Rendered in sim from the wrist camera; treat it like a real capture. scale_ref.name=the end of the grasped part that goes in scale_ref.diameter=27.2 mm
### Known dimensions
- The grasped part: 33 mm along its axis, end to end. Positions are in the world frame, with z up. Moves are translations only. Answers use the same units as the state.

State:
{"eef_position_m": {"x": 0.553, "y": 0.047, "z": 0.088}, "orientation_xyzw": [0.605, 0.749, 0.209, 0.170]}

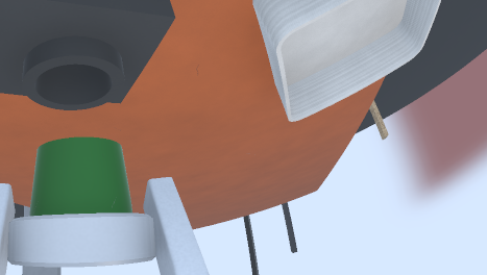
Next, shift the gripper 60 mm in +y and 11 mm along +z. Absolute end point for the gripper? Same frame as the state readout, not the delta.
{"x": 0.553, "y": 0.107, "z": 0.099}
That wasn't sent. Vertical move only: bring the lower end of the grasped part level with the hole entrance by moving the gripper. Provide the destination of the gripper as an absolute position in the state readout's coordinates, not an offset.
{"x": 0.553, "y": 0.047, "z": 0.059}
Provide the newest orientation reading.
[0.605, 0.749, 0.209, 0.170]
